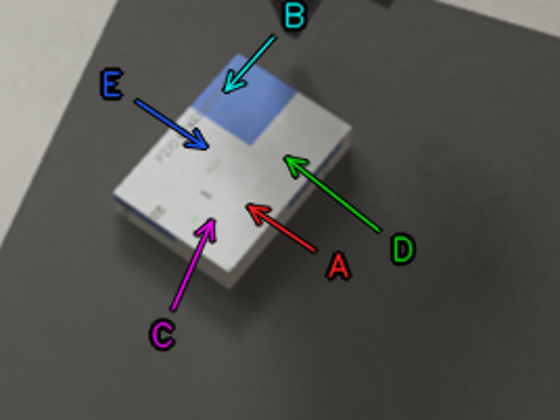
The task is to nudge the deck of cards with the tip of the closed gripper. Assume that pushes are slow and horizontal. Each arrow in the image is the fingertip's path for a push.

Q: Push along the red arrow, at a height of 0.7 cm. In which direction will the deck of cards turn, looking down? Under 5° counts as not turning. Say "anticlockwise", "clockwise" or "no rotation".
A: clockwise
